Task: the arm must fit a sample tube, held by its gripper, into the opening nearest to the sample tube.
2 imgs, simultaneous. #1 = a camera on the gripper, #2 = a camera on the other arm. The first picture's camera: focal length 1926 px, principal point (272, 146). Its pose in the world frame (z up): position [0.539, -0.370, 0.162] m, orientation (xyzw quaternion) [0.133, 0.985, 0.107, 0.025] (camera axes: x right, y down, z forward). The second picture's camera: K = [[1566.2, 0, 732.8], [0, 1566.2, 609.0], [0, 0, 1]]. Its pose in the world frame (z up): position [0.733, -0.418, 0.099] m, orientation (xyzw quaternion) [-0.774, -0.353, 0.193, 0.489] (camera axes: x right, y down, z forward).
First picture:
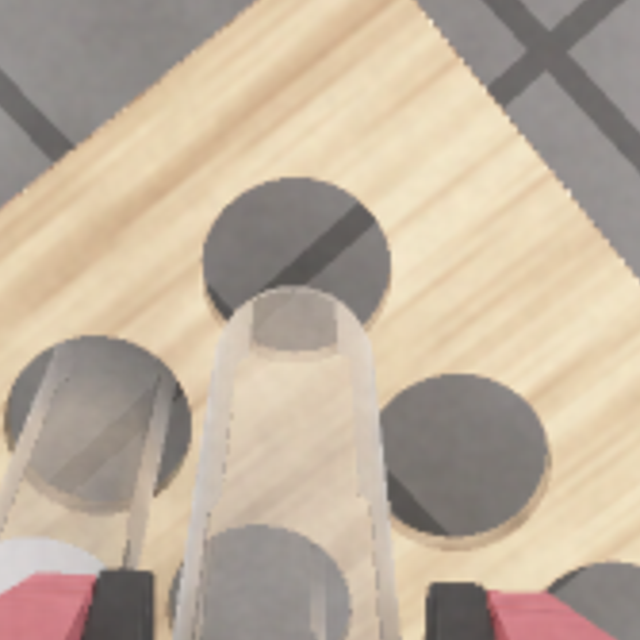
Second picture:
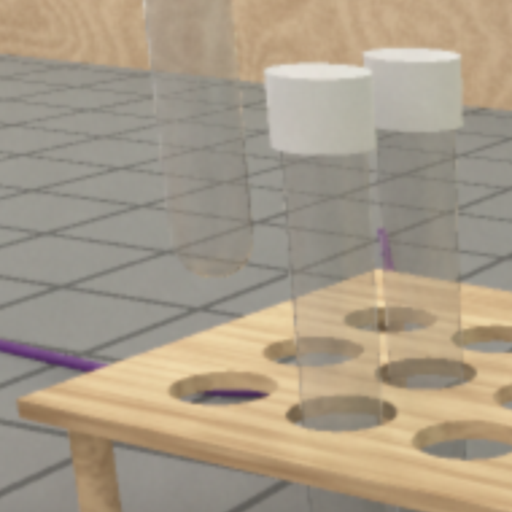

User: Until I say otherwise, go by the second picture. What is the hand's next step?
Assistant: It's lined up and straight, so guide it straight in.
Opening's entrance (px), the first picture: (296, 271)
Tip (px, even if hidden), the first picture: (294, 342)
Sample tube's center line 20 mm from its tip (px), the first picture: (291, 463)
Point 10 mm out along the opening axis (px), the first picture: (294, 314)
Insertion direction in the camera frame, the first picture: [0.02, -0.22, 0.98]
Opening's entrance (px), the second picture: (223, 387)
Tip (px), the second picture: (215, 276)
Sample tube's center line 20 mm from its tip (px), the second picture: (198, 108)
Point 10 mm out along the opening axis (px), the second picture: (215, 311)
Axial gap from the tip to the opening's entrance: 1.44 cm
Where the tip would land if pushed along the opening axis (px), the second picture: (227, 387)
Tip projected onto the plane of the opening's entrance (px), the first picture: (296, 277)

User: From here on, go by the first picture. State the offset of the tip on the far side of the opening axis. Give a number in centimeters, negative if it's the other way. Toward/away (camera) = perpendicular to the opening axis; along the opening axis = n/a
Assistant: 0.05

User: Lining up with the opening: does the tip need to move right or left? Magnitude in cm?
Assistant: 0.00 cm

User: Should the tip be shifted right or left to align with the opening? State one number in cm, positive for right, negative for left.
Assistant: 0.00
